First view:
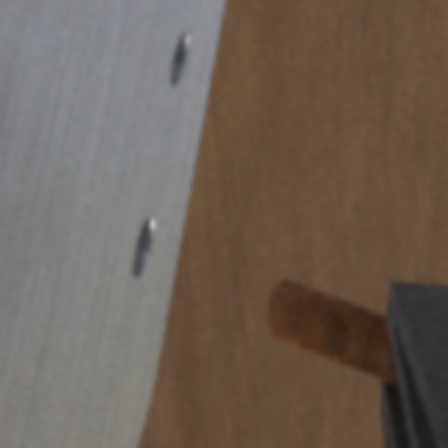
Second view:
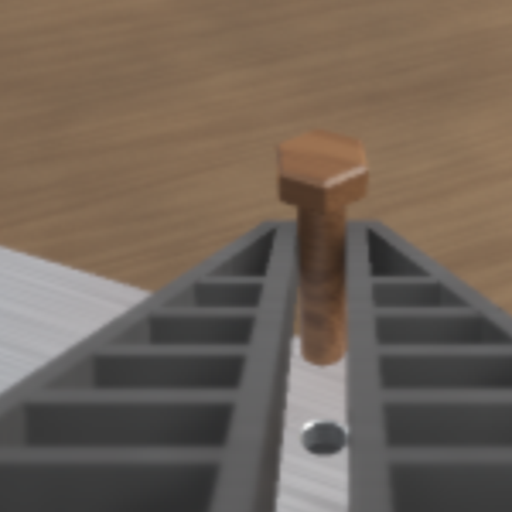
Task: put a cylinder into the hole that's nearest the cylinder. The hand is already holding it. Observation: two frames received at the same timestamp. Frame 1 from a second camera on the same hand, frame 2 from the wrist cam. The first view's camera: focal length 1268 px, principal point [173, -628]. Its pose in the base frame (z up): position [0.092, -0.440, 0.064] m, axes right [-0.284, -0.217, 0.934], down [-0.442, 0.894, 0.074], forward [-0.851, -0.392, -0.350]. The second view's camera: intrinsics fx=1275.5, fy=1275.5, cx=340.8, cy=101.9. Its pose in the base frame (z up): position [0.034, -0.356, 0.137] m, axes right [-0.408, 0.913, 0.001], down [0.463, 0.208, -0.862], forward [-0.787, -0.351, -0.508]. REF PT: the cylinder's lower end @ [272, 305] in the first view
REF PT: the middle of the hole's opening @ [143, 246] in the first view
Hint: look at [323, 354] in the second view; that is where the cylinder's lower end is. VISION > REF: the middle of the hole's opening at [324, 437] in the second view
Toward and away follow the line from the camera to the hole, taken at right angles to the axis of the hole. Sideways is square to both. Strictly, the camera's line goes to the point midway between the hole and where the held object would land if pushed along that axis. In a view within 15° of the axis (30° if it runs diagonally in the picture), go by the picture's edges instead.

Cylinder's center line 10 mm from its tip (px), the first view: [363, 339]
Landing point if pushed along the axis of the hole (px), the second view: [323, 449]
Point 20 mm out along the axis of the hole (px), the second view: [323, 315]
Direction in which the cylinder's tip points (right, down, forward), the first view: [-0.92, -0.07, 0.39]
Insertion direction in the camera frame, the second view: [0.00, 0.86, 0.51]
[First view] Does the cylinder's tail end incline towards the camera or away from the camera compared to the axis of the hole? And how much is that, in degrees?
2° towards
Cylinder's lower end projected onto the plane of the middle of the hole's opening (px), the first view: [136, 258]
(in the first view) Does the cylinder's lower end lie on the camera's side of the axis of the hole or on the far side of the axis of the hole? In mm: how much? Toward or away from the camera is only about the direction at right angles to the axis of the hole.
2 mm to the camera's side
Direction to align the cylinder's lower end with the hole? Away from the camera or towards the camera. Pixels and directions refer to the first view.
Away
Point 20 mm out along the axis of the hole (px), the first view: [314, 305]
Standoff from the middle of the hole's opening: 16 mm
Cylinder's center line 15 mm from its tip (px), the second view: [322, 257]
